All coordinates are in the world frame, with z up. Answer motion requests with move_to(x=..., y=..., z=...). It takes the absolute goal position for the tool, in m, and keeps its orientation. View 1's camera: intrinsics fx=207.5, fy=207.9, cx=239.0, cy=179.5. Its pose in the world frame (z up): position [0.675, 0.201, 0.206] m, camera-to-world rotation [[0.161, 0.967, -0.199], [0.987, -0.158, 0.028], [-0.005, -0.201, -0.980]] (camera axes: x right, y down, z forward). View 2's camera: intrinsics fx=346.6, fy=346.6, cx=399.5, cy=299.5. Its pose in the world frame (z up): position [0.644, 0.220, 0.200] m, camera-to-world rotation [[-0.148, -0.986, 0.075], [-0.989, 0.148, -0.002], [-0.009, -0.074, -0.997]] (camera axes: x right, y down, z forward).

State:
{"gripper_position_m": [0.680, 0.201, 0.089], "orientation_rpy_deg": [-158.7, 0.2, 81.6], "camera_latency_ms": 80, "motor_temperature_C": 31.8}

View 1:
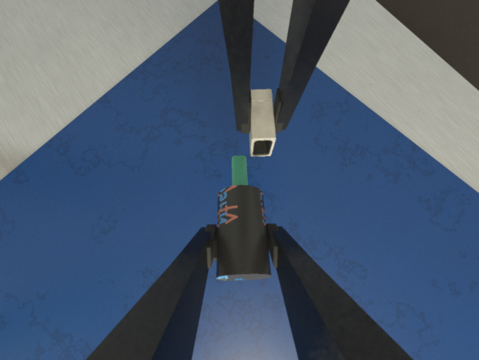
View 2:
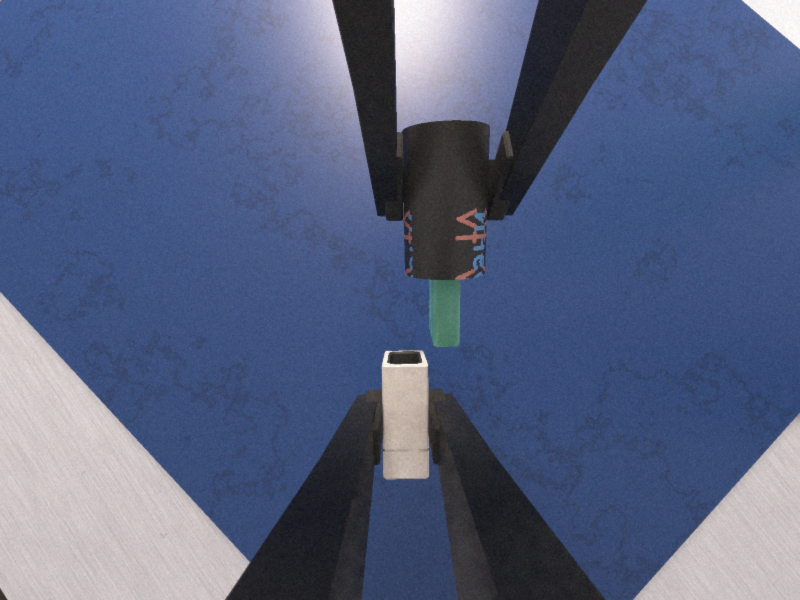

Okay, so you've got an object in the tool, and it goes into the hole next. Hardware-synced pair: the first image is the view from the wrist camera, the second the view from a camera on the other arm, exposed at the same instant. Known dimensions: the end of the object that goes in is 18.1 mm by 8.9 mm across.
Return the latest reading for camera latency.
80 ms
